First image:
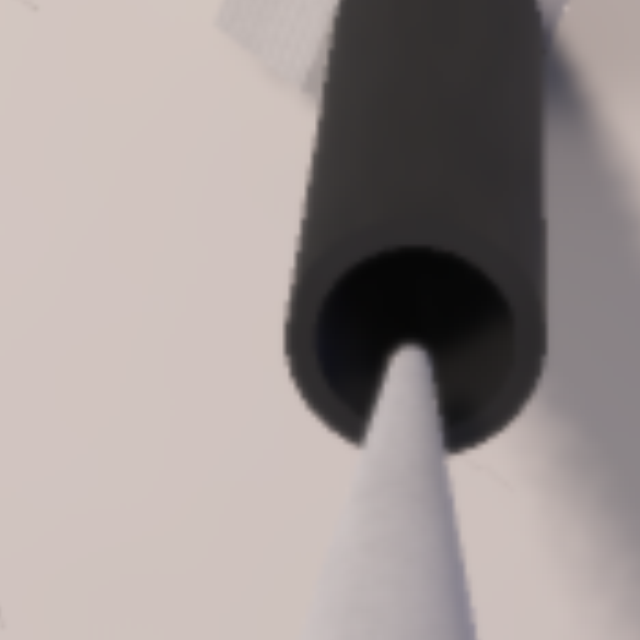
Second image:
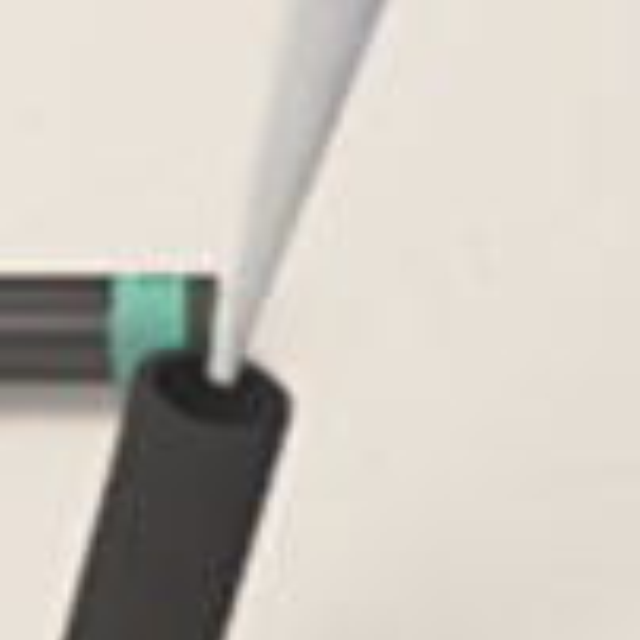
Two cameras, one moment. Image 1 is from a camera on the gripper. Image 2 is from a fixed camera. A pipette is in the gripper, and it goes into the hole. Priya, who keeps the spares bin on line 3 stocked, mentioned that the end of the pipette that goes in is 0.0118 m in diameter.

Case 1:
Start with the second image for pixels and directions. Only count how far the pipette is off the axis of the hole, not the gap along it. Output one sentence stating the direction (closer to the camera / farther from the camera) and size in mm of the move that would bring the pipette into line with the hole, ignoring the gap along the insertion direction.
Move it 1 mm farther from the camera.
